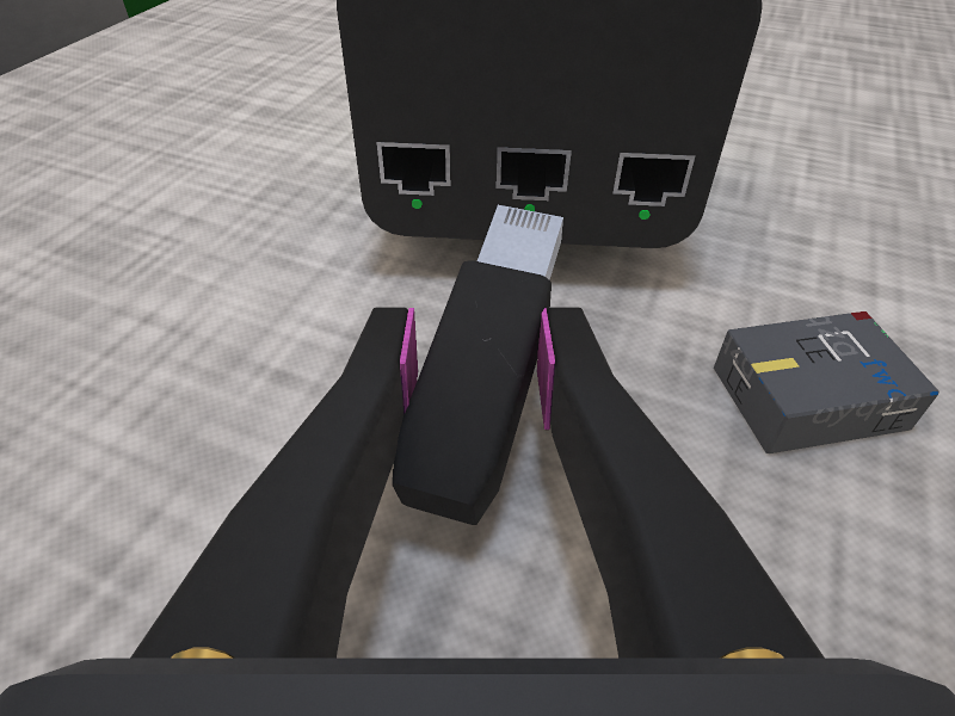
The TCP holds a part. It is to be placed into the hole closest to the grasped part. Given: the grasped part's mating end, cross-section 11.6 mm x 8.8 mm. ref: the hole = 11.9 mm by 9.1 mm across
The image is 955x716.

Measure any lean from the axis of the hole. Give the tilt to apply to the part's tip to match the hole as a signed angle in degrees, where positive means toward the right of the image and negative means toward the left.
-13.5°

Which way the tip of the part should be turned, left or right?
It should be turned to the left.

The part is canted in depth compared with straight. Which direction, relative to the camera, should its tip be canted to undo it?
Away from the camera

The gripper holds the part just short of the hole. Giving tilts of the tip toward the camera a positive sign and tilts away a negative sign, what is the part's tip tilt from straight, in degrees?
+15.7°

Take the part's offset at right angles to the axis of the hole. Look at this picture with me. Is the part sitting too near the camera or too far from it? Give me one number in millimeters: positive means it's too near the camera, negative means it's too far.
-3 mm

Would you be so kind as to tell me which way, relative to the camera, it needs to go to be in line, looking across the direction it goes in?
Toward the camera

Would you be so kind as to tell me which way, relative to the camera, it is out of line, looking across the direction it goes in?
Away from the camera
